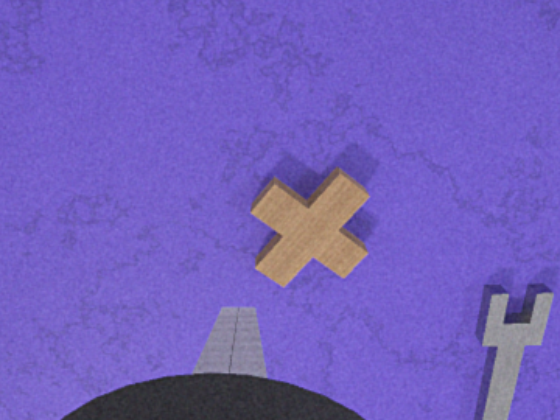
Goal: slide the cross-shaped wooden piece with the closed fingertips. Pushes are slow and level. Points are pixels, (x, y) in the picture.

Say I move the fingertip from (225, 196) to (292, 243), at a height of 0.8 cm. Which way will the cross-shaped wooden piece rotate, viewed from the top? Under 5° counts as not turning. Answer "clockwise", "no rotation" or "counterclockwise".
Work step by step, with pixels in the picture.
In the picture, it goes mostly right.
The center of mass is at (309, 228).
The push's line passes below the center of mass.
Pushing right, below the center of mass, turns it counterclockwise.
Answer: counterclockwise
